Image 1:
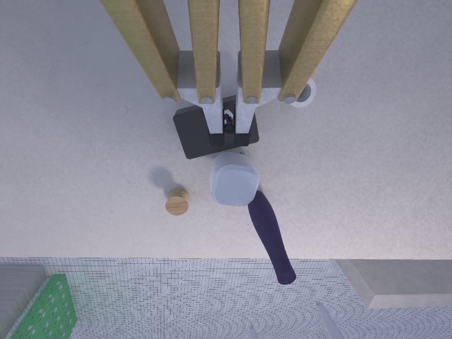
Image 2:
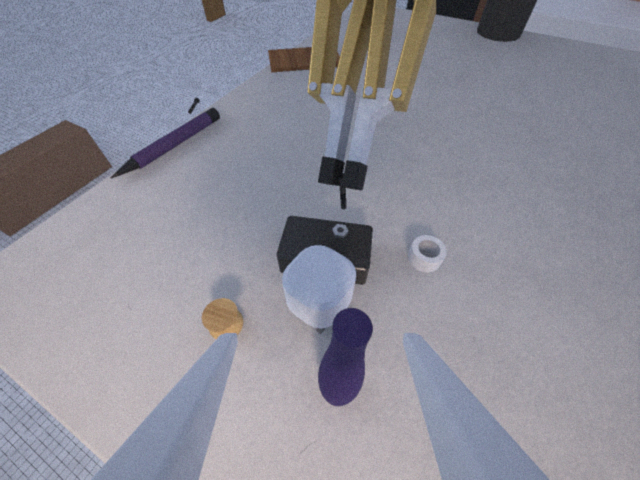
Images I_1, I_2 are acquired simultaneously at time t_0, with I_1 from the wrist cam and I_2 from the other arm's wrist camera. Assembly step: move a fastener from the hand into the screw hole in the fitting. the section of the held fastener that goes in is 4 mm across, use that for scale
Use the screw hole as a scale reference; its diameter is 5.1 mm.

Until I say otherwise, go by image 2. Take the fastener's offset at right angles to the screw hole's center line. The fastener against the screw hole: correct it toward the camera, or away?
toward the camera
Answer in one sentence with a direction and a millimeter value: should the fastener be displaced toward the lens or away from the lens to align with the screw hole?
It should be displaced 3 mm toward the lens.
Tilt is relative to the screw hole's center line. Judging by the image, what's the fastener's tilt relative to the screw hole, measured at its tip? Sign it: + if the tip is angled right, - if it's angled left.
6°
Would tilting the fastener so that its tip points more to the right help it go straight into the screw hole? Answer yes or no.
no
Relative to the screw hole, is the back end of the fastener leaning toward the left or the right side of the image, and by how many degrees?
Toward the left side, 6 degrees
